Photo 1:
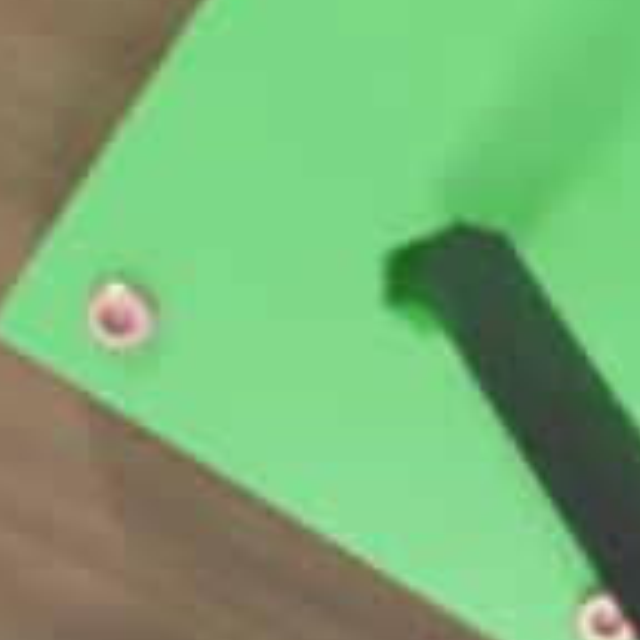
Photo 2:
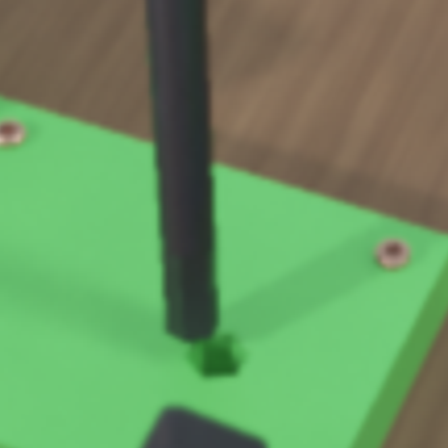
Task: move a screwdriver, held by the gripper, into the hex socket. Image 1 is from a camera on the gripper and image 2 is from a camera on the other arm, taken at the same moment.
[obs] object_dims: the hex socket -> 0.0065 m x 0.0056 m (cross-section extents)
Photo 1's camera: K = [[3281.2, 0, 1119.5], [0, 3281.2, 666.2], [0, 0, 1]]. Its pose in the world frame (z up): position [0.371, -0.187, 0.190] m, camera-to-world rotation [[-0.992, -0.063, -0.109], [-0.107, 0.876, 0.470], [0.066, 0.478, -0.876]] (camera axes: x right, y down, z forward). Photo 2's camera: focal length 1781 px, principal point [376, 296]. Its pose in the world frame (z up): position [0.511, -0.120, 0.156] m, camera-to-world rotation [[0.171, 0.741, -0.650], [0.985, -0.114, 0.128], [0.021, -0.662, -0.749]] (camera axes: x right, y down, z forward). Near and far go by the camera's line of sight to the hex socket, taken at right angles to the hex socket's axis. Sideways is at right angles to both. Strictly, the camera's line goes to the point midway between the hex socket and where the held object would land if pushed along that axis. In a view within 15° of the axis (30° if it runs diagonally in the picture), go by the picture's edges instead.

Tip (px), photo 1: [462, 263]
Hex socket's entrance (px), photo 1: [433, 286]
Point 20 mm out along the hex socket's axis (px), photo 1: [388, 429]
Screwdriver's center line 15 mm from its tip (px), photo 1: [538, 379]
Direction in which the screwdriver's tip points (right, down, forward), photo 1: [-0.42, -0.51, 0.75]
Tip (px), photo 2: [192, 331]
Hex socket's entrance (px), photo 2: [218, 354]
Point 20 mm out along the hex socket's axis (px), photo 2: [208, 222]
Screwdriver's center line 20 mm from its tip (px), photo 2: [183, 153]
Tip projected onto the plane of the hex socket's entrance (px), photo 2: [193, 344]
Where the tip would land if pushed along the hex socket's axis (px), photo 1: [466, 250]
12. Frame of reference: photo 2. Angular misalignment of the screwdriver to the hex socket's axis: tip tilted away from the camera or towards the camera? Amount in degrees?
21.9° towards
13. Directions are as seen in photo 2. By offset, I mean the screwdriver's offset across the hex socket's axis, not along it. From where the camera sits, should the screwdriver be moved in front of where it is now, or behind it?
in front
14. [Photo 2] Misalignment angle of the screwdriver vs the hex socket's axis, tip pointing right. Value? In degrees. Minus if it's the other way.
-1.6
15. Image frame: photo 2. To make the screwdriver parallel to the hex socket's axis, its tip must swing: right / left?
Right
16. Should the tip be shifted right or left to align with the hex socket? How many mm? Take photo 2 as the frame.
2 mm right
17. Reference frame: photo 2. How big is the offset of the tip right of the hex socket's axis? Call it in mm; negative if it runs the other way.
-2
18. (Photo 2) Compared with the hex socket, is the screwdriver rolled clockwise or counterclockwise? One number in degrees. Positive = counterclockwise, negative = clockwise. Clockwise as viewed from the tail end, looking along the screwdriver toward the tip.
10.3
